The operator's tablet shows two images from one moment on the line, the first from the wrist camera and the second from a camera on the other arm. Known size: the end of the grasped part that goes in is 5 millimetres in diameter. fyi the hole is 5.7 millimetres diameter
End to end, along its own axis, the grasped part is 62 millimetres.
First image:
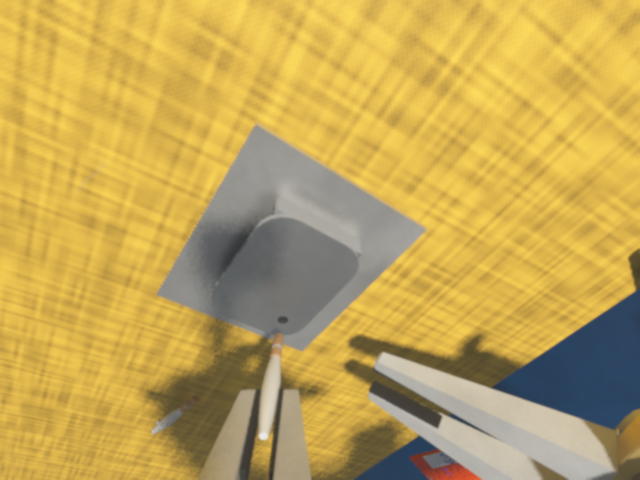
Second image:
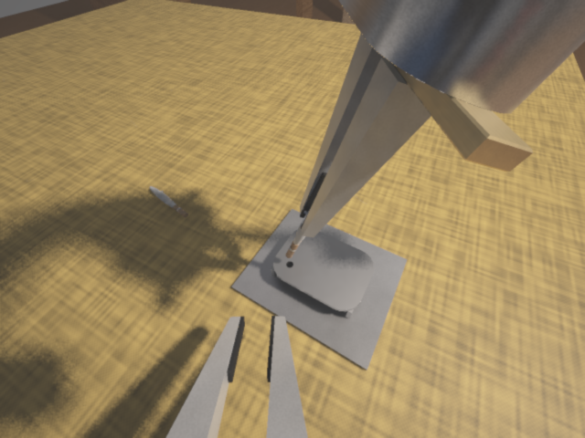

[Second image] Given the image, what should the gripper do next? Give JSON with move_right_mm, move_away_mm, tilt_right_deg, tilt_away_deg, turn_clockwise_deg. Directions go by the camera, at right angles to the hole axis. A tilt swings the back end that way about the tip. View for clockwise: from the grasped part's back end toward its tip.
{"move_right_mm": 0.4, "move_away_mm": -1.5, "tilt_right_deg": -19, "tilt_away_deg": -1, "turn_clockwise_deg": 0}
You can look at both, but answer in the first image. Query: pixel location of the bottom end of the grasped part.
(278, 337)
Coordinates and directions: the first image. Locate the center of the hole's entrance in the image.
(282, 319)
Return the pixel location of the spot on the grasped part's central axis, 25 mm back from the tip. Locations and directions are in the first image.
(273, 369)
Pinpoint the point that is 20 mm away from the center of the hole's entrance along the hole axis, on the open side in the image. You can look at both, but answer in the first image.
(280, 352)
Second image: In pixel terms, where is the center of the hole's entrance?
(289, 264)
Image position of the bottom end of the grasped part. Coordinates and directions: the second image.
(288, 255)
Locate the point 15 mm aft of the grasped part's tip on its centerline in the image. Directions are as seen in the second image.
(295, 244)
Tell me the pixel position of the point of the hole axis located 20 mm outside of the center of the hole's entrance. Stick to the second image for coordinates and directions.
(289, 250)
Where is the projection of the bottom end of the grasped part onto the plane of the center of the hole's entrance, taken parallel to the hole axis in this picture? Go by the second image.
(289, 262)
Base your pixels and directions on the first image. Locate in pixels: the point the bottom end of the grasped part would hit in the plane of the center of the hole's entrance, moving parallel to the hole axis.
(279, 320)
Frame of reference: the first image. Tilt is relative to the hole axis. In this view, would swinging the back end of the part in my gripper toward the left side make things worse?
Yes
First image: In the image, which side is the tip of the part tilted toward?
Right
